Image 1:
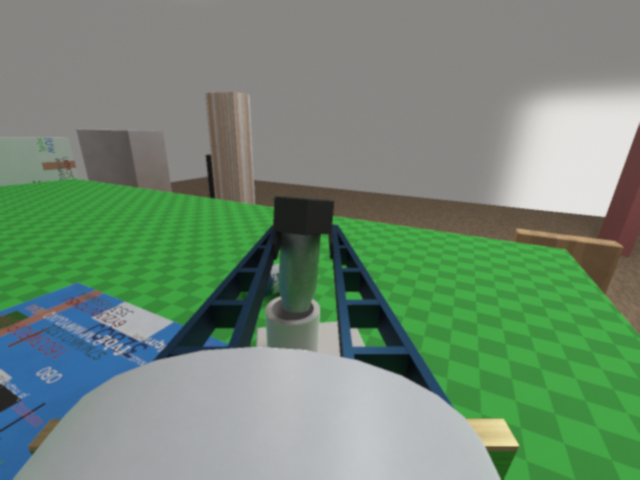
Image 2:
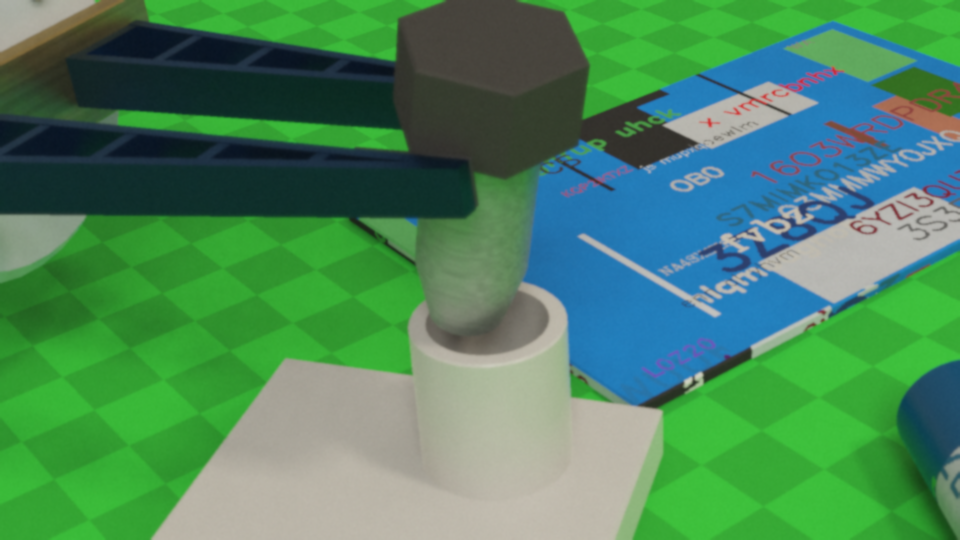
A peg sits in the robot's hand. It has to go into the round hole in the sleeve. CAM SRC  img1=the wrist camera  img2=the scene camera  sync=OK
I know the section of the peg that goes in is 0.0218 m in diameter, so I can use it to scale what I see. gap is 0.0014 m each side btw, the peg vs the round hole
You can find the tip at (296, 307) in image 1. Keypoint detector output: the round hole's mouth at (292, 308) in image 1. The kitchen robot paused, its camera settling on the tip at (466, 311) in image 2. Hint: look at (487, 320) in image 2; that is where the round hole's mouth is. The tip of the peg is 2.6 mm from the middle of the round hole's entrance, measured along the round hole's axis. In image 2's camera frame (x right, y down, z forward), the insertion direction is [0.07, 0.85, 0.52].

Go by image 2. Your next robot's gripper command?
Tilt the peg's rear end 8 degrees left and 8 degrees away from the camera, pivoting on its tip. Move the peg 4.0 mm right. Then slide it straight in.
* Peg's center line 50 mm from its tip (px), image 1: (301, 220)
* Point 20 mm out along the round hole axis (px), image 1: (292, 277)
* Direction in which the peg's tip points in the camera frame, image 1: [-0.07, 0.99, 0.15]
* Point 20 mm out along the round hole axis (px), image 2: (480, 232)
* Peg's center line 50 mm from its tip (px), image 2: (487, 97)
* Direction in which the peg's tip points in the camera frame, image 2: [-0.08, 0.78, 0.63]
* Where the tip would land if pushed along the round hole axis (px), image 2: (467, 322)
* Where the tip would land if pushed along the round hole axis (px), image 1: (296, 311)
